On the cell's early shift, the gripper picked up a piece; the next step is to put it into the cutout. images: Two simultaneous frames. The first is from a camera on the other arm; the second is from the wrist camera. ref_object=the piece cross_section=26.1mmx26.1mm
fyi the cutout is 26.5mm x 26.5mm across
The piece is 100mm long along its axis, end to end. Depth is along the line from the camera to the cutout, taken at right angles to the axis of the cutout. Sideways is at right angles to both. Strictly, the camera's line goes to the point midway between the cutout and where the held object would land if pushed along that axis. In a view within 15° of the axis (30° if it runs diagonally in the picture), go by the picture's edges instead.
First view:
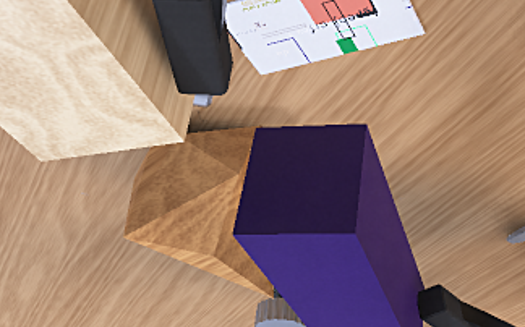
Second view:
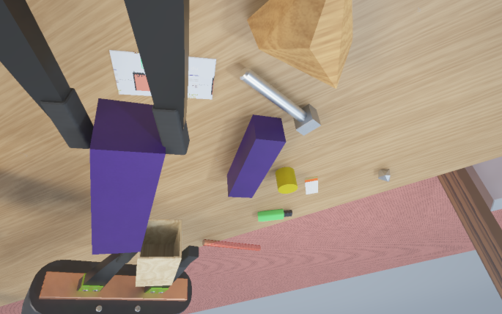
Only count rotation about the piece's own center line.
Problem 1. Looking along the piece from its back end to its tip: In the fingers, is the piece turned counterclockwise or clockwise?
counterclockwise
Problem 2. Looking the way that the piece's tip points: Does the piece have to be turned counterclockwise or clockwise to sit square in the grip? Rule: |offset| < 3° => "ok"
clockwise
